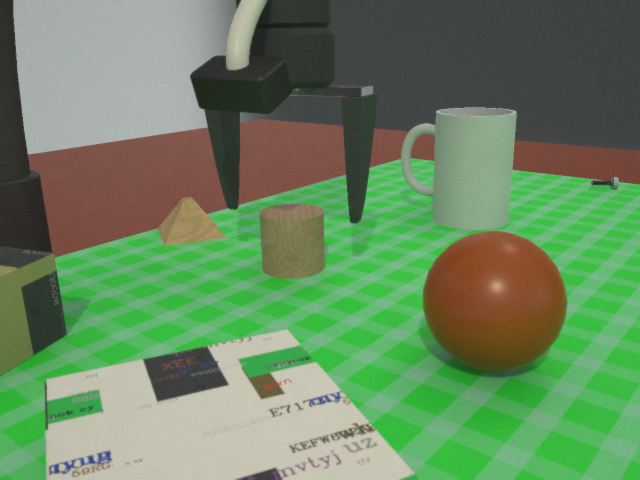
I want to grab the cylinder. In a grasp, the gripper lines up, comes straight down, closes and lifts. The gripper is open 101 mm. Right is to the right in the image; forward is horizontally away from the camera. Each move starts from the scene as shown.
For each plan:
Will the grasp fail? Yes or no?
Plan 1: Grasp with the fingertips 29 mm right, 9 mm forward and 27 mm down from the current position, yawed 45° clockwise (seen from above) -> Yes
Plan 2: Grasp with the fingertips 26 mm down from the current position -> No
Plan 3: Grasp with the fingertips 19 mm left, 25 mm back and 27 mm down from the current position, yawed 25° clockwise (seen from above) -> Yes
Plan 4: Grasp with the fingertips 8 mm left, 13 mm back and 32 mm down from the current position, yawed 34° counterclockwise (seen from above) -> No
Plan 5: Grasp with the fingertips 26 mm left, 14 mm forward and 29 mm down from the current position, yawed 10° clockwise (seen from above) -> Yes
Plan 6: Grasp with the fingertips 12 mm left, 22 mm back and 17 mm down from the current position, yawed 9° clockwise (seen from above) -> Yes
